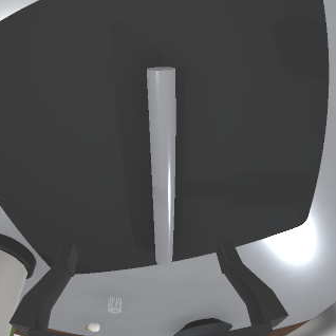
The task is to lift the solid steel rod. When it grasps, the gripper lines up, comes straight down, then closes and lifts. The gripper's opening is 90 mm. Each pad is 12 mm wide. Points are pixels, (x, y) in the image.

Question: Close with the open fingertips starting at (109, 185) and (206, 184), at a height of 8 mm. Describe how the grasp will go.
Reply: It's held firmly, and lifts cleanly.
